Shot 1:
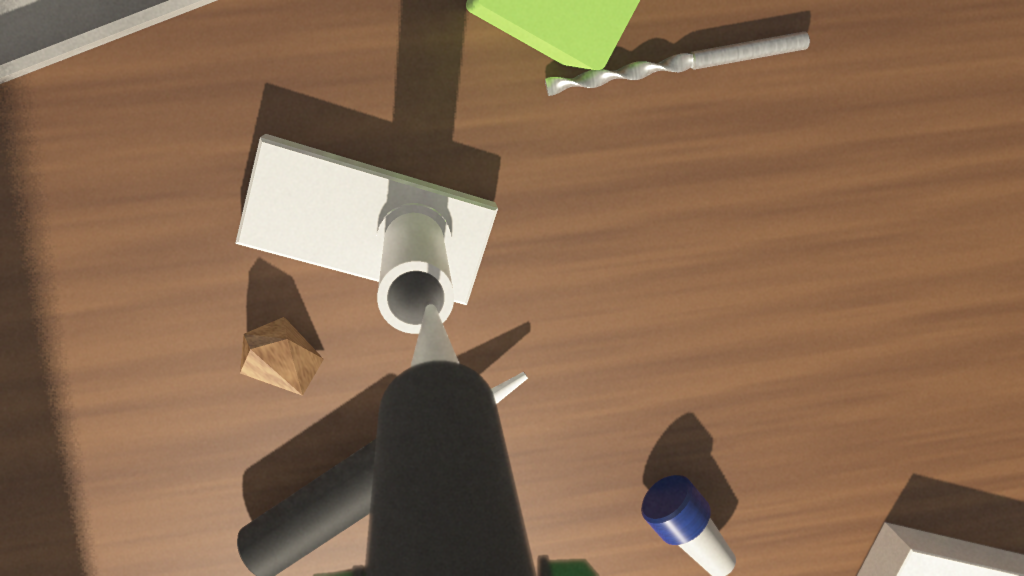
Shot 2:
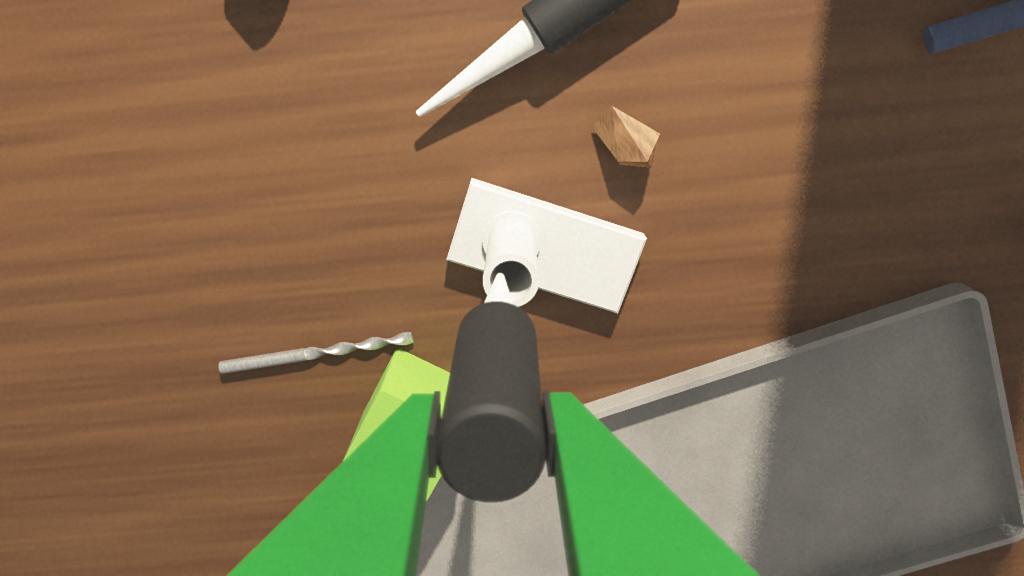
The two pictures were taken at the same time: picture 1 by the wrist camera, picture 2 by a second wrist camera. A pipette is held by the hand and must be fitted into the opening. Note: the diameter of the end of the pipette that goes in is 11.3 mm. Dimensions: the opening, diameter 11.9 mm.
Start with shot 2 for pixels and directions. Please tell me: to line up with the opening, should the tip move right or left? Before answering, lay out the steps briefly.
Tip at (500, 277), opening at (510, 280)
Gap along the axis ≈ 2.5 mm
Pushed straight in, it lands at (500, 274)
Its miss has a component of 10.8 px left
Scale that way ≈ 3.56 px/mm
Offset = 10.8 / 3.56 = 3.0 mm
Answer: Right

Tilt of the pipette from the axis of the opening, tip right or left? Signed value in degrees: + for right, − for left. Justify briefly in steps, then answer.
Tip at (500, 277)
50 mm back along its center line: (496, 344)
If it were straight, that would be at (495, 343)
The difference has a component of 1.1 px right
At about 4.65 px/mm, that's 1.1 / 4.65 = 0.2 mm
Its rear end leans asin(0.2 / 50) = 0° that way
Answer: 0

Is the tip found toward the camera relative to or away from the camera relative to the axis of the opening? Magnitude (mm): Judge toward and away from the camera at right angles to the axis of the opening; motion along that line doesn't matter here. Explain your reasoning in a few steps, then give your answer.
Shot 2: tip at (500, 277), opening at (510, 280)
Shot 1: tip at (430, 309), opening at (415, 298)
Let g be the gap along the axis, d the offset away from shot 2's camera, and s the offset to the right in shot 2
s ≈ -3.0 mm
In shot 2 it looks -0.9 mm out along the axis: 0.29 g + 0.96 d + 0.02 s = -0.9
In shot 1 it looks 2.5 mm out along the axis: 0.32 g - 0.95 d - 0.04 s = 2.5
Solving: g = 2.6 mm, d = -1.6 mm
Answer: Toward, 1.6 mm

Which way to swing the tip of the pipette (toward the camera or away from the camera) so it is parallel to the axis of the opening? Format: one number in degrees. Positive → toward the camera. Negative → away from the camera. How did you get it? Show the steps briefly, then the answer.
Tip at (500, 277)
50 mm back along its center line: (496, 344)
If it were straight, that would be at (495, 343)
The difference has a component of 0.0 px toward the camera
At about 4.33 px/mm, that's 0.0 / 4.33 = 0.0 mm
Its rear end leans asin(0.0 / 50) = 0° that way
Answer: 0

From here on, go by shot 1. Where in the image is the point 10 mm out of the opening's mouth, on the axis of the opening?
(416, 314)

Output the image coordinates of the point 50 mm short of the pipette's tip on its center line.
(439, 425)

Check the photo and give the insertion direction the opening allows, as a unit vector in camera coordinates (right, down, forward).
[-0.13, -0.31, 0.94]

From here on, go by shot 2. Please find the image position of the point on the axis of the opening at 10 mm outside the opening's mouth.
(510, 291)

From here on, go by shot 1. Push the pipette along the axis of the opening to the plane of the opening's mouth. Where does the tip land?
(430, 305)
